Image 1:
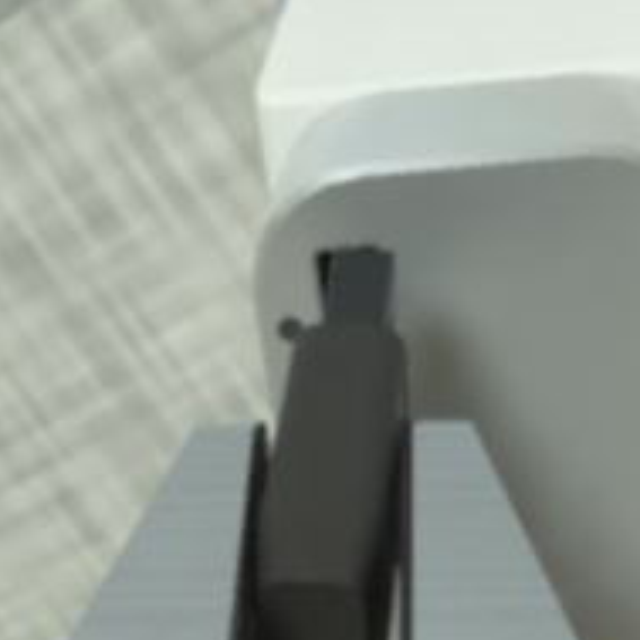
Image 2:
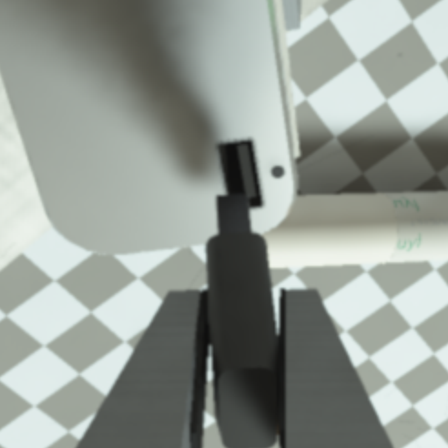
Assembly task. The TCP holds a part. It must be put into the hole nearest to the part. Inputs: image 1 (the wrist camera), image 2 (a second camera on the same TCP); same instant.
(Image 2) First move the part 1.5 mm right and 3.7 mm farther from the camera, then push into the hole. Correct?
Not yet. That move goes the wrong way. Tilt the part's rear end 9 degrees farther from the camera, pivoting on its tip. Turn it 6 degrees counterclockwise, as seen from its rear end. Move the part 1.5 mm right and 3.7 mm closer to the camera. Then push it straight in.
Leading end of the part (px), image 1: [367, 316]
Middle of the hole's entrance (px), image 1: [356, 322]
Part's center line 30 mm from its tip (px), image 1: [328, 565]
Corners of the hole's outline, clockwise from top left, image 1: [314, 251], [377, 246], [396, 391], [335, 396]
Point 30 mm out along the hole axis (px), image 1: [322, 499]
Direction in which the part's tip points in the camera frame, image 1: [0.07, -0.60, 0.79]
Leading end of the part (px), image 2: [233, 230]
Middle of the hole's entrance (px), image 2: [240, 175]
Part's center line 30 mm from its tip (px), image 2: [244, 361]
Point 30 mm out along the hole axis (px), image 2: [250, 327]
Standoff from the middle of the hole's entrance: 7.4 mm
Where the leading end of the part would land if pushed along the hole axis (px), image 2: [231, 196]
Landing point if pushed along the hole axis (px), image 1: [374, 278]
